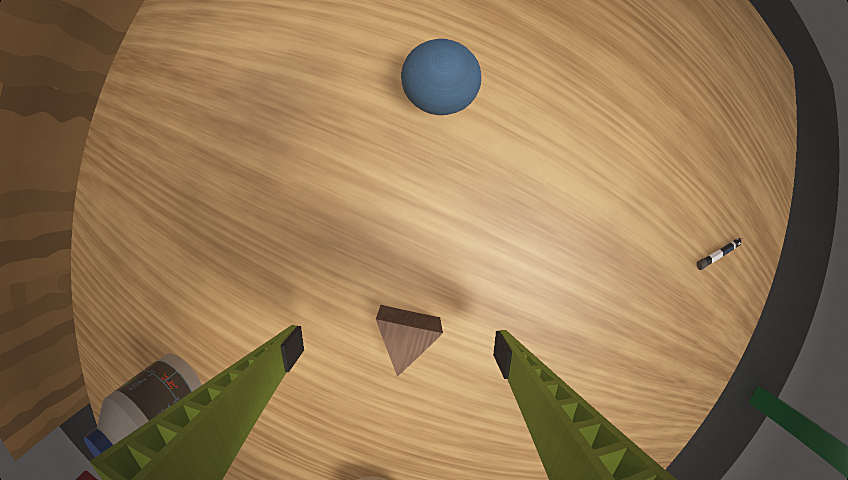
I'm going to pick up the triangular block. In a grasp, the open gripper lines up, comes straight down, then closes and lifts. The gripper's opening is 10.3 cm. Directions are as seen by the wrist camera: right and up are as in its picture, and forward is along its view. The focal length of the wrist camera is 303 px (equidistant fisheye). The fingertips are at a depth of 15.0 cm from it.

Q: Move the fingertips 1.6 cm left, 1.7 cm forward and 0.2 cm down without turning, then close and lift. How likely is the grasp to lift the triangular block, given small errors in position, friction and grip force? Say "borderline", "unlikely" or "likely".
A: borderline
